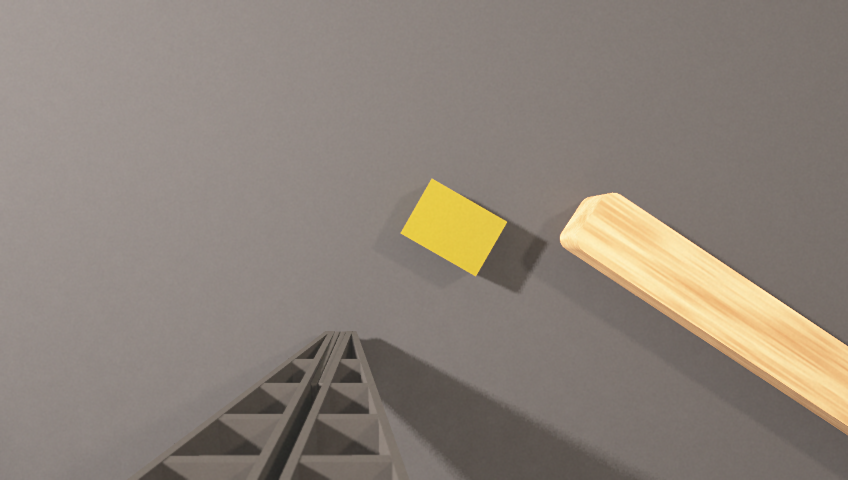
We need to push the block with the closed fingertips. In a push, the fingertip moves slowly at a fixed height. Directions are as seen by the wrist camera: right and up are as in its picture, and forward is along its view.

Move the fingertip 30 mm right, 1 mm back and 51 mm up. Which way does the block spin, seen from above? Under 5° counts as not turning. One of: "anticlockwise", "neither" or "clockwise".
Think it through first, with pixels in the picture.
The push goes from [341, 345] to [423, 203].
In the picture, it goes mostly up.
The center of mass is at [452, 227].
The push's line passes left of the center of mass.
Pushing up, left of the center of mass, turns it clockwise.
Answer: clockwise
